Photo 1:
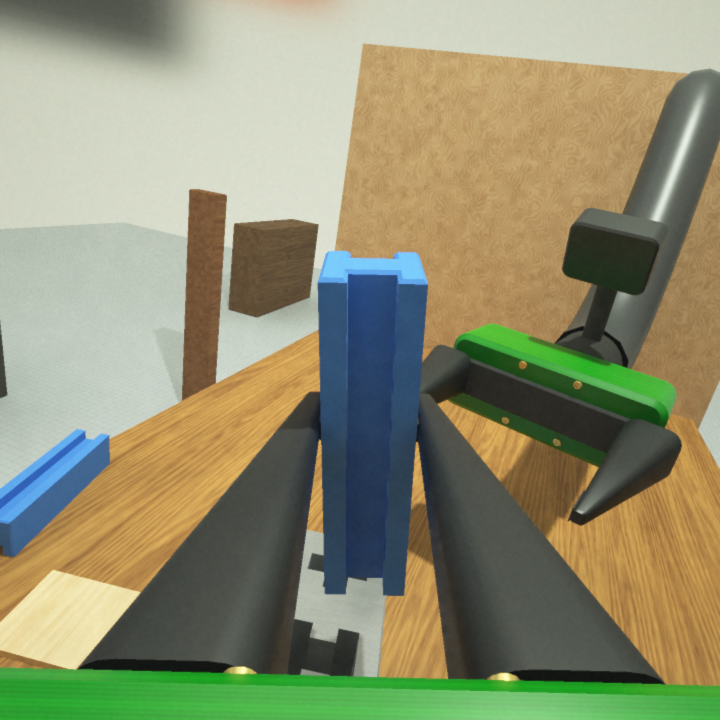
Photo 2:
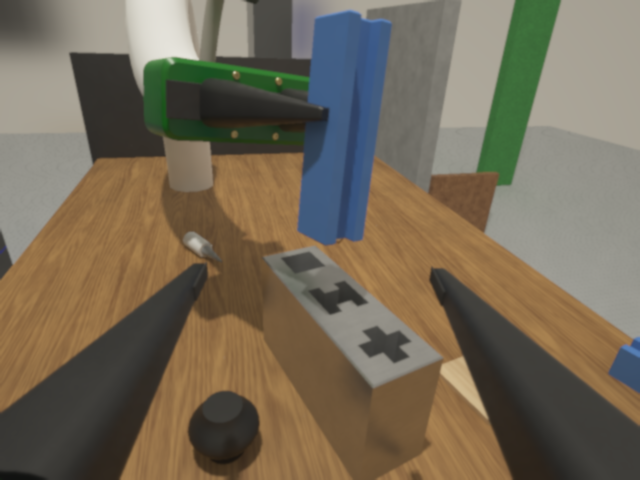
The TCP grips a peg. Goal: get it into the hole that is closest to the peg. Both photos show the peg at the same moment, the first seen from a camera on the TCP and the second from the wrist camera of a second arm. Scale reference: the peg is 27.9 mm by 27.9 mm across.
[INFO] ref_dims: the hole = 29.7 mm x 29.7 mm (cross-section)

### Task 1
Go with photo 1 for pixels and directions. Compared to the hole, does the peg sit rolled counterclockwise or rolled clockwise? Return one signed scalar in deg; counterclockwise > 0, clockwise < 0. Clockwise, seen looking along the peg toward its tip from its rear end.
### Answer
+6

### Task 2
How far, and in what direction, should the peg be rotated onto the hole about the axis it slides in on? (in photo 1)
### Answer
6 degrees clockwise

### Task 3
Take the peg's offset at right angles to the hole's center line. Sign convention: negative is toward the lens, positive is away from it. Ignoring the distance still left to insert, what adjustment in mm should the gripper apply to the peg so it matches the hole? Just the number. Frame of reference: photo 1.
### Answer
-2

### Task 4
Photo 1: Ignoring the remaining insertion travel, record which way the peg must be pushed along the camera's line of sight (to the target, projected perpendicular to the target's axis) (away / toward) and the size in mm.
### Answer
Toward, 2 mm

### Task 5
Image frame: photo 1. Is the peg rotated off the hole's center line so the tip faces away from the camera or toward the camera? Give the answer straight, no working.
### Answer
Away

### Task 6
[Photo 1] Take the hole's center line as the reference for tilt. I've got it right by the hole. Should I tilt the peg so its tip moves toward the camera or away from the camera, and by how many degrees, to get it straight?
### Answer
Tip toward the camera, 7°

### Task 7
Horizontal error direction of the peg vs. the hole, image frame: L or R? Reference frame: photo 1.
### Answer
R

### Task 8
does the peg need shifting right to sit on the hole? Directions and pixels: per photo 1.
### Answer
no

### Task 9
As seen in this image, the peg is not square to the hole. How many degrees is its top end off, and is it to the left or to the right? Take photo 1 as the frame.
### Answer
7 degrees, to the left

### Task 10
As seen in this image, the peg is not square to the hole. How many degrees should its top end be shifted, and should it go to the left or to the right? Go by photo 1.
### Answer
7 degrees, to the right

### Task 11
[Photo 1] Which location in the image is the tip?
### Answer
(364, 565)

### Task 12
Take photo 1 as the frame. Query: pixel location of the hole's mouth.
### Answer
(319, 655)

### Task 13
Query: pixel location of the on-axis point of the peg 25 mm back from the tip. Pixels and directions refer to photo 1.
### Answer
(365, 514)

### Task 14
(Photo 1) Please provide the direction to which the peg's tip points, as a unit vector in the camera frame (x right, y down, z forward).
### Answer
[-0.01, 0.89, 0.45]

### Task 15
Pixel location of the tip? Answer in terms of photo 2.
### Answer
(329, 236)

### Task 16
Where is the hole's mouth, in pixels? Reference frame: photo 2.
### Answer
(337, 296)

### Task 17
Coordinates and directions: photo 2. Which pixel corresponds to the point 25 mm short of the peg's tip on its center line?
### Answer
(333, 195)

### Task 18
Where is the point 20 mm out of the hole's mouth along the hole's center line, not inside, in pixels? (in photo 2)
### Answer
(339, 270)

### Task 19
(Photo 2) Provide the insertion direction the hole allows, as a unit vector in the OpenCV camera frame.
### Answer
[-0.04, 0.89, 0.45]

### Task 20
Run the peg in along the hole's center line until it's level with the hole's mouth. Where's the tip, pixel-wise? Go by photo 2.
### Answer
(325, 302)

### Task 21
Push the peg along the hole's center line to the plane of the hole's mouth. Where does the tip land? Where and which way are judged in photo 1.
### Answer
(346, 656)

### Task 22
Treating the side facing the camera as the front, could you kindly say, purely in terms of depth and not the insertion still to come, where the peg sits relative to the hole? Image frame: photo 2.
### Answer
In front of it

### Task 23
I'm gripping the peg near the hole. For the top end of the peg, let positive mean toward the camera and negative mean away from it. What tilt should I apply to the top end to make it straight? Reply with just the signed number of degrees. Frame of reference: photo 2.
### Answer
9

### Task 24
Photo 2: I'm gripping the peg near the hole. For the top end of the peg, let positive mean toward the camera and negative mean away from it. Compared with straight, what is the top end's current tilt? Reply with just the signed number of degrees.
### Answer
-9
